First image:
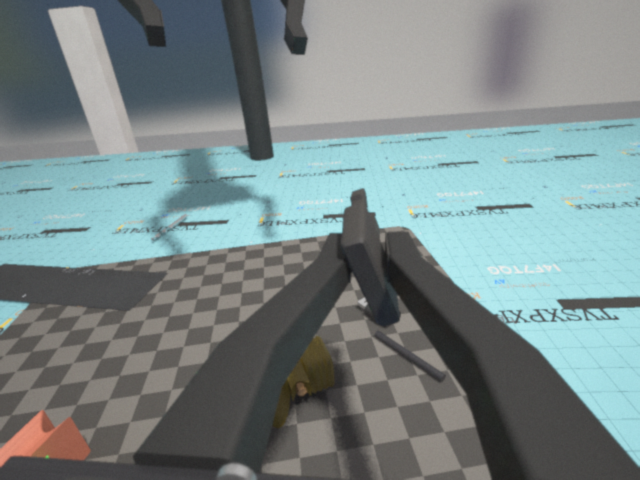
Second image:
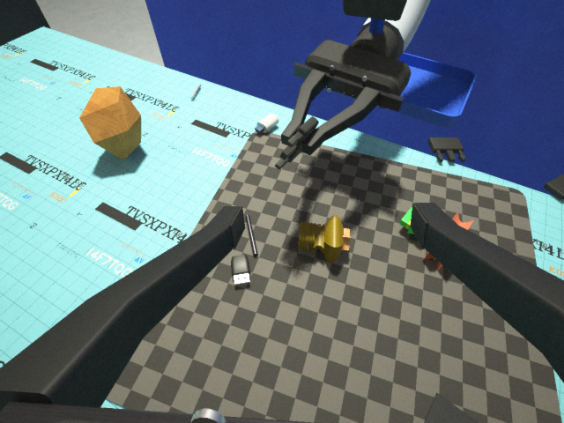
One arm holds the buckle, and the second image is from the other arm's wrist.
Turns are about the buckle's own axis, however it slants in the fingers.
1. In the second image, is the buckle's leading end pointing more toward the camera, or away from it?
toward
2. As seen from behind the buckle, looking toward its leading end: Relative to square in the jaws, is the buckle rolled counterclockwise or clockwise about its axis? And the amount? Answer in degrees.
18 deg counterclockwise
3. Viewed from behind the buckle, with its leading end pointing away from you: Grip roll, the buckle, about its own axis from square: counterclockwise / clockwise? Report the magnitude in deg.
18 deg counterclockwise
